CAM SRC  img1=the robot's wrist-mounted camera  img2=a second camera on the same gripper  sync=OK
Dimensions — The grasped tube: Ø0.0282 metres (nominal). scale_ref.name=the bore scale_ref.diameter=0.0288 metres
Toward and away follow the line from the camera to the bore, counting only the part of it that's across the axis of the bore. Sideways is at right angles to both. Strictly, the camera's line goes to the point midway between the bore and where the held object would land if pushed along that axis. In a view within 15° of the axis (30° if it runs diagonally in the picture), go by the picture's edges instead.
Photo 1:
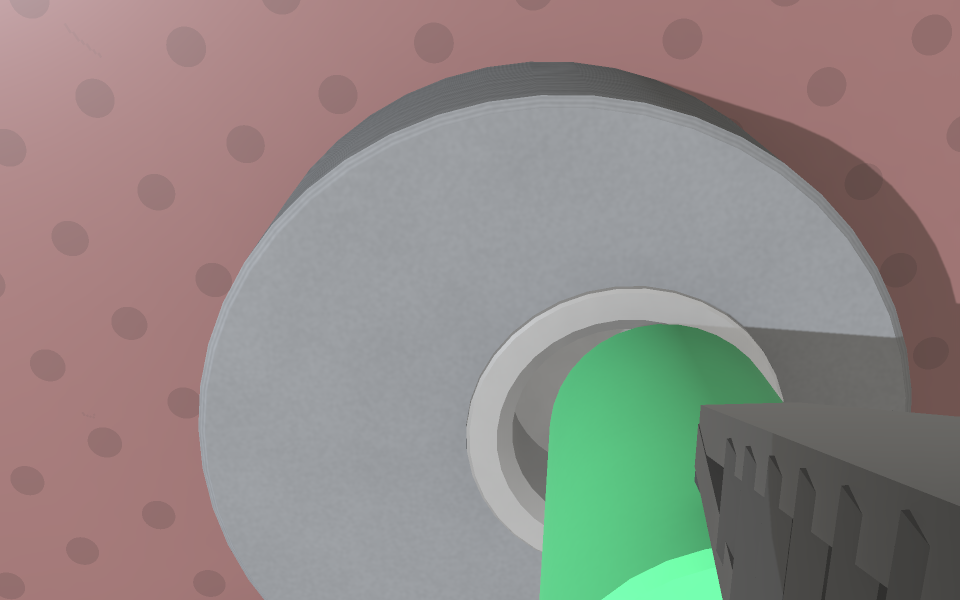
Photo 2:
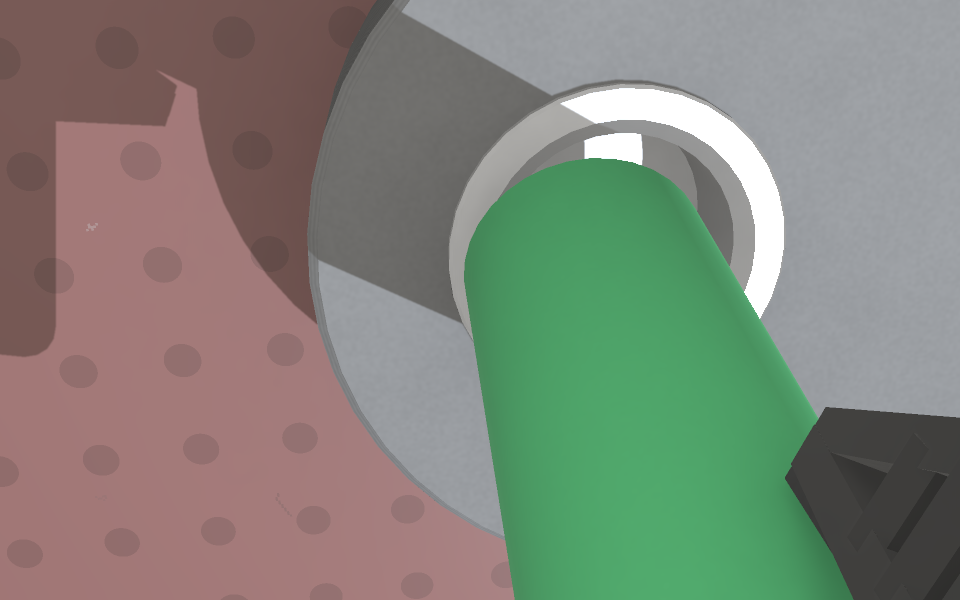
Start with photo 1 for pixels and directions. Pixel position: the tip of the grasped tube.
[663, 435]
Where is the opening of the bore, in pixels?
[625, 439]
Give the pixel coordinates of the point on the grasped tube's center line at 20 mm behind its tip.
[681, 496]
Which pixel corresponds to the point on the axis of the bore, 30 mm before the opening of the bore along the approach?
[666, 586]
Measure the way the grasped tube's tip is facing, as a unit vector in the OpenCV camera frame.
[0.09, -0.19, 0.98]
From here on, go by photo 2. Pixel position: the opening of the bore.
[620, 257]
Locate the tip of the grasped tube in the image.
[585, 269]
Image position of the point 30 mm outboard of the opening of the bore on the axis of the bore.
[693, 368]
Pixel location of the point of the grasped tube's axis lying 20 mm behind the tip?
[623, 375]
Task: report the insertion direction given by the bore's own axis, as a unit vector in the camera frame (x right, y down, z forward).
[-0.09, -0.37, 0.92]
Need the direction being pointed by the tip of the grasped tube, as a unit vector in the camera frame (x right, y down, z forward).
[-0.10, -0.55, 0.83]
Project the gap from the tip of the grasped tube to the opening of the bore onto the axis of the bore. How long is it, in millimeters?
3 mm
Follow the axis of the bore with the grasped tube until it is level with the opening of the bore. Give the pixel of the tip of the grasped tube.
[580, 260]
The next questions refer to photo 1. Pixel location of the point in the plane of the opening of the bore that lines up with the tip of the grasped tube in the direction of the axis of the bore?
[659, 424]
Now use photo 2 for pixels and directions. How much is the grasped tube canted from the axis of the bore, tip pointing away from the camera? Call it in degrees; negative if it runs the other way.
-10
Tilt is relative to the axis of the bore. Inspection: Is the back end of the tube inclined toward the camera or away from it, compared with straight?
The back end is inclined 10° away from the camera.
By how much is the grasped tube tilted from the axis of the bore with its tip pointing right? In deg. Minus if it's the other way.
+5
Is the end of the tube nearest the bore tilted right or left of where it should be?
right
